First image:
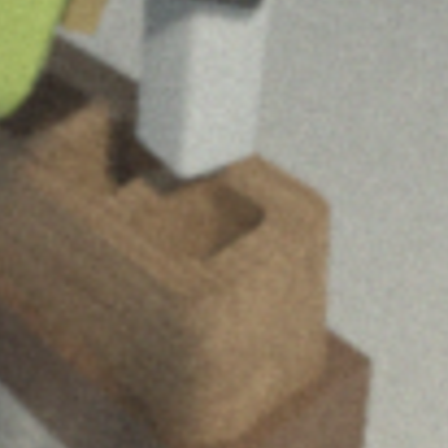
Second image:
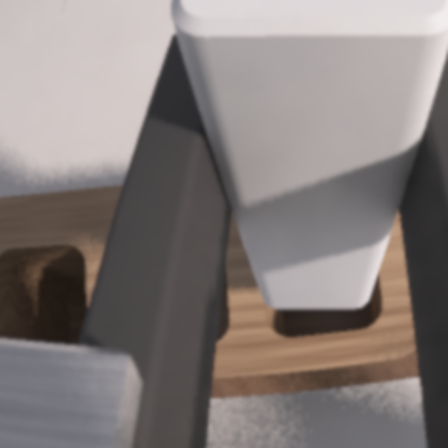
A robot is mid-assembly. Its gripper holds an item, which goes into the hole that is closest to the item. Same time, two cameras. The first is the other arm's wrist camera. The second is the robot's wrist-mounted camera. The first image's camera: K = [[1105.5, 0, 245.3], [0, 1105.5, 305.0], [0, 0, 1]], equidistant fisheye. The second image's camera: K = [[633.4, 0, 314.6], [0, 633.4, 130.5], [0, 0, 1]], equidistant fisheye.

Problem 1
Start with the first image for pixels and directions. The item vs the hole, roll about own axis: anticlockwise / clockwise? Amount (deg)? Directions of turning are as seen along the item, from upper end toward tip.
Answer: 6° clockwise

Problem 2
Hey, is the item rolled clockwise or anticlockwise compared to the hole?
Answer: Clockwise

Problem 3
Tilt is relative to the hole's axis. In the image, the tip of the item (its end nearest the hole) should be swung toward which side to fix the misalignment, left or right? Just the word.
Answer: right

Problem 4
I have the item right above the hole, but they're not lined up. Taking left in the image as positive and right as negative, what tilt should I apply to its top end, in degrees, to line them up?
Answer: 7°

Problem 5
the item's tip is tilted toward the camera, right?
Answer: yes

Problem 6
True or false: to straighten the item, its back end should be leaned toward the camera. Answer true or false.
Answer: true

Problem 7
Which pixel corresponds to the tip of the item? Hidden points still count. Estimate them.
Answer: (194, 145)

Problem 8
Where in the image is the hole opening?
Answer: (197, 215)

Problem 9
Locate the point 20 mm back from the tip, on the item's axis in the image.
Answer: (201, 70)

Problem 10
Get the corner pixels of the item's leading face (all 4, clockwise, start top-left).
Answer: (138, 137), (203, 115), (251, 154), (184, 179)

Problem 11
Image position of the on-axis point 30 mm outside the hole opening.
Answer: (191, 113)

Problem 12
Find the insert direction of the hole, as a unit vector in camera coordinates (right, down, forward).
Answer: [0.02, 0.71, 0.71]

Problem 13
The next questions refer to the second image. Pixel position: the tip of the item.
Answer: (315, 258)

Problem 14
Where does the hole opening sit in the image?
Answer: (320, 276)

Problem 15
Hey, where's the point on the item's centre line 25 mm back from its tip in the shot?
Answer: (315, 212)

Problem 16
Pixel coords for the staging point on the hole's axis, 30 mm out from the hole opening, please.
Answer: (314, 252)

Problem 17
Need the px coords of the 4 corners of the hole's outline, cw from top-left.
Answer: (257, 226), (370, 213), (386, 326), (267, 340)

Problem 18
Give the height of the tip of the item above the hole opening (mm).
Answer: 20.6

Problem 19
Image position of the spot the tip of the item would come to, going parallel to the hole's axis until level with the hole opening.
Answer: (319, 274)

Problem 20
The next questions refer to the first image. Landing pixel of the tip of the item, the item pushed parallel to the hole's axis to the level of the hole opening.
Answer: (199, 214)
